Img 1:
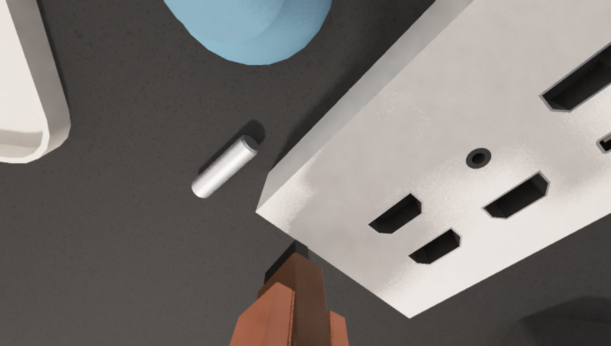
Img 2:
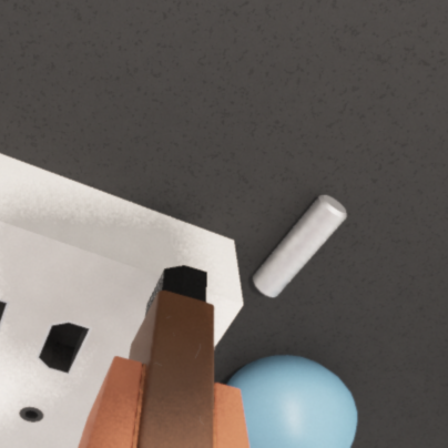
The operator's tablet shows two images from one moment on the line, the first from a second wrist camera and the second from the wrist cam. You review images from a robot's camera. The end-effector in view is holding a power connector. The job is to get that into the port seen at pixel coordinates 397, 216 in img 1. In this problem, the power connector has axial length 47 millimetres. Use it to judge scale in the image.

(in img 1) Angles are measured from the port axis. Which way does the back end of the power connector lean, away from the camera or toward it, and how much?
Toward the camera, 6.6 degrees.
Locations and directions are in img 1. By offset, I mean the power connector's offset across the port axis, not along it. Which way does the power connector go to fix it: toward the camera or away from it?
Toward the camera, 13.8 mm.
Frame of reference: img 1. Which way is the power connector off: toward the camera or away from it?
Away from the camera, 13.8 mm.
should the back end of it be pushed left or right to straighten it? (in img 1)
left
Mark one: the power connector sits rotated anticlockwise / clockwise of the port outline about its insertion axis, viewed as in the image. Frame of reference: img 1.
anticlockwise
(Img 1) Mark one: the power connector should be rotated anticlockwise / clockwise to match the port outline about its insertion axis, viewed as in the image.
clockwise
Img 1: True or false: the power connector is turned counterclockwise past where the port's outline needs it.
True
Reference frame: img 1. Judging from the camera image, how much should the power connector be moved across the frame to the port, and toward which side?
42.1 mm toward the right
